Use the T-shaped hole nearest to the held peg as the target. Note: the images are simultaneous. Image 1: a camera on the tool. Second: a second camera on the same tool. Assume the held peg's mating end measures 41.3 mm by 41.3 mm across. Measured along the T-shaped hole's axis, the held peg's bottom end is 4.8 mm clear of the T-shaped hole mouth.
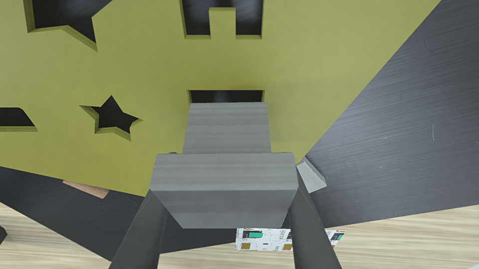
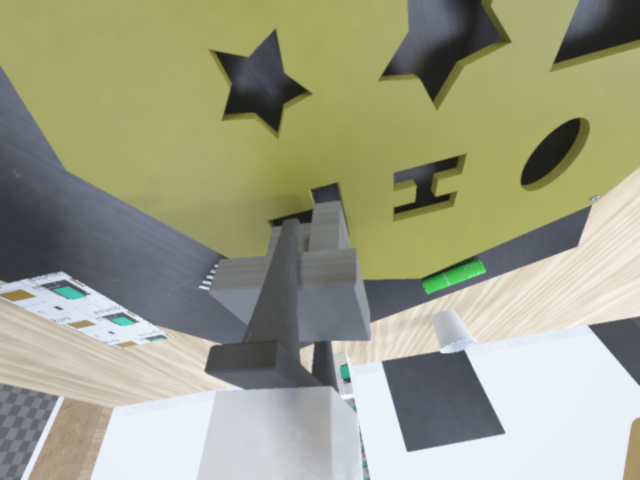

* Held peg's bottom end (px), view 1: x=230, y=124
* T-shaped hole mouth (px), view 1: x=226, y=120
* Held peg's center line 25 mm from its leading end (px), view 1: x=229, y=160
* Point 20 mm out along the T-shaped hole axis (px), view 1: x=225, y=142
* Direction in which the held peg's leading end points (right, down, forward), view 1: [0.00, -0.81, 0.58]
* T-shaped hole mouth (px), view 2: x=308, y=221
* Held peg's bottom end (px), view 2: x=311, y=230
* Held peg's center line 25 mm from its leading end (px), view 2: x=306, y=266
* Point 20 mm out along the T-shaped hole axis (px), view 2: x=312, y=247
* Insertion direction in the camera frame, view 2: [-0.14, -0.74, 0.65]
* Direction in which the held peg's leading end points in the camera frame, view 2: [0.07, -0.78, 0.63]
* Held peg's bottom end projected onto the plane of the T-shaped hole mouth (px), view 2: x=310, y=224
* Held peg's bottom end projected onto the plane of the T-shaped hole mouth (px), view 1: x=230, y=119
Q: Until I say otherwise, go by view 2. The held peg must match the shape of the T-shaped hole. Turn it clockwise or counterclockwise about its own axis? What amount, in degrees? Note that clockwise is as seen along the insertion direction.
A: 1° clockwise
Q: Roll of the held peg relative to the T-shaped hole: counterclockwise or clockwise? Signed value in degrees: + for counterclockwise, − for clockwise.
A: 1
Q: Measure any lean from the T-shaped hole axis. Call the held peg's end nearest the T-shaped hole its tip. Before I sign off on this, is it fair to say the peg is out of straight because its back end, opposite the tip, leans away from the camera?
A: Yes
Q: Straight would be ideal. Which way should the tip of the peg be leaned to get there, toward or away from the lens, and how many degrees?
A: Away from the lens, 2°
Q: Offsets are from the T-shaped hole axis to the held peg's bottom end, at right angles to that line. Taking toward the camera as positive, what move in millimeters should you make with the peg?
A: 2.4 mm
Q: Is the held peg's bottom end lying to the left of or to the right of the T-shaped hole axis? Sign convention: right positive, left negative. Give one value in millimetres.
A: 0.9
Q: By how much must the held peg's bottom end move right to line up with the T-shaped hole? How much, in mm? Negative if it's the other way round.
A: -0.9
